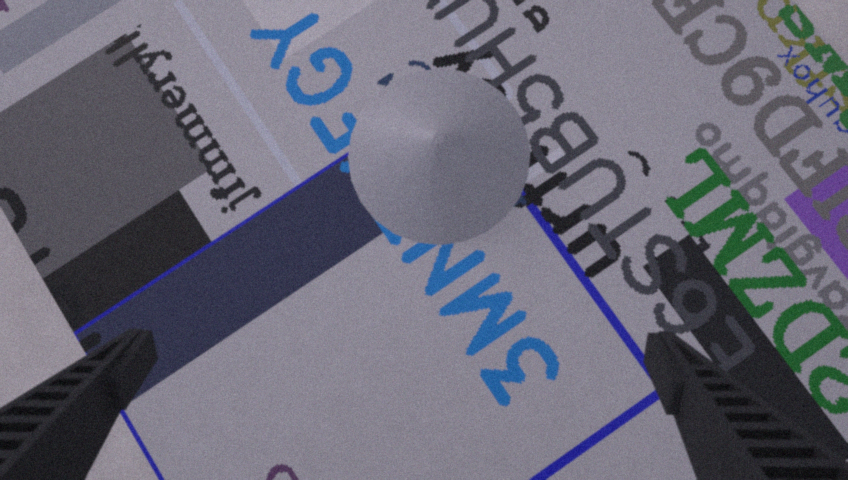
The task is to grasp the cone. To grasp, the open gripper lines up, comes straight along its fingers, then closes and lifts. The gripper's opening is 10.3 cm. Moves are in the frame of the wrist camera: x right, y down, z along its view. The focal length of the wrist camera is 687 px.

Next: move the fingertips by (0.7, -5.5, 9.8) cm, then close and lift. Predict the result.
The fingers miss it, and close on air.

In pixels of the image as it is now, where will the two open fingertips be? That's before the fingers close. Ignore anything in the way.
(284, 147) and (576, 146)

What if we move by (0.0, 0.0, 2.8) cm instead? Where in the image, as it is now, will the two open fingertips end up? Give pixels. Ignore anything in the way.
(198, 327) and (608, 329)

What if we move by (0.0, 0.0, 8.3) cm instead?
(253, 306) and (563, 307)

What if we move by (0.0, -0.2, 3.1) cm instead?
(202, 316) and (605, 317)

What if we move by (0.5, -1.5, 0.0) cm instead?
(177, 275) and (667, 276)
